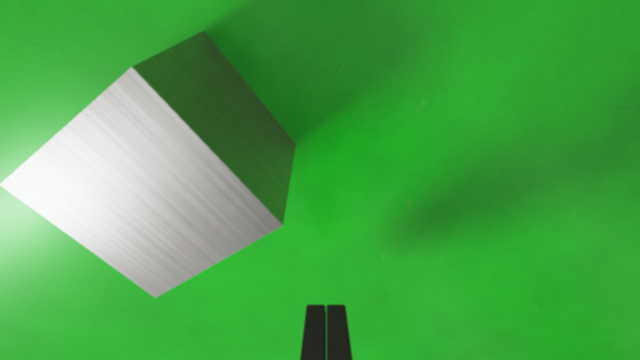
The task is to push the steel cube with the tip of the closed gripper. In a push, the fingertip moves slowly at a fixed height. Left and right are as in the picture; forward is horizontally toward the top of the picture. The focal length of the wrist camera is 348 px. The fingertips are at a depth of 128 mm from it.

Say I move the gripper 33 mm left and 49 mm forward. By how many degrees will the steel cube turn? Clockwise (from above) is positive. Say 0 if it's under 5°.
0

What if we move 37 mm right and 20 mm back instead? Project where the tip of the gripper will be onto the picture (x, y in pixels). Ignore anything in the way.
(417, 356)

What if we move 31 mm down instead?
(325, 262)
